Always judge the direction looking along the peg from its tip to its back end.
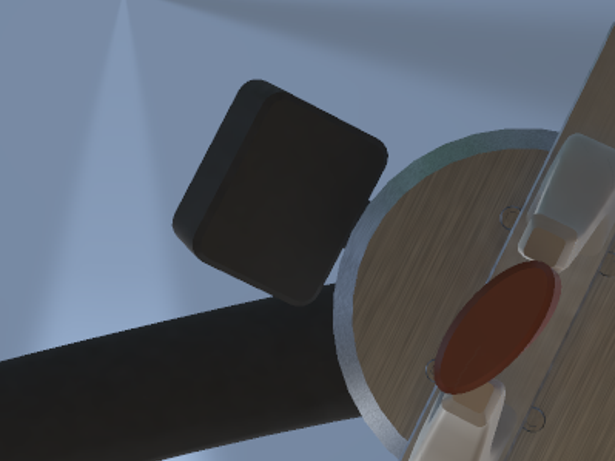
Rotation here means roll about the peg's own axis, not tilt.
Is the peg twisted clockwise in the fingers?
Yes
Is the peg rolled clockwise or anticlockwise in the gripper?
Clockwise
